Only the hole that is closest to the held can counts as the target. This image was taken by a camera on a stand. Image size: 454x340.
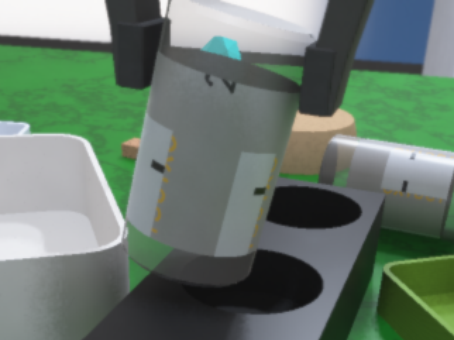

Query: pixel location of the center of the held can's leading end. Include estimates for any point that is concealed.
x=185, y=258
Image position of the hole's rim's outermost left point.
x=180, y=275
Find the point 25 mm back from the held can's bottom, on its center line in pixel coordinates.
x=202, y=188
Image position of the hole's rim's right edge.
x=323, y=281
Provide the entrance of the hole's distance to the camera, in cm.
24.7 cm
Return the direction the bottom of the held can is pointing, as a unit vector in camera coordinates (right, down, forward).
[-0.26, 0.85, 0.47]
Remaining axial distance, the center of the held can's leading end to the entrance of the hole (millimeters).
5.9 mm
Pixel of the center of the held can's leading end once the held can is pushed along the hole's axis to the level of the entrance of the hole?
x=185, y=274
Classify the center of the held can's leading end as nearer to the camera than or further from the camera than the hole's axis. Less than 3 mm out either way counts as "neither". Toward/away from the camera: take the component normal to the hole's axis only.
neither
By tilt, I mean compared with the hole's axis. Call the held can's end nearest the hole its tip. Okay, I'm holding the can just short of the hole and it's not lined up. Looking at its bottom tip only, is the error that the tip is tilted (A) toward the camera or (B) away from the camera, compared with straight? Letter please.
A
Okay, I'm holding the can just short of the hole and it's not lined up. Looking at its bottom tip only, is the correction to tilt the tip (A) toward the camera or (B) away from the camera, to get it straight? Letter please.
B
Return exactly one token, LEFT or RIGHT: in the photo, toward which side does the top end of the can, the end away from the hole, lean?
RIGHT
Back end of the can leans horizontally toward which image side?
Right
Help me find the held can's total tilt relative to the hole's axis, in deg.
12
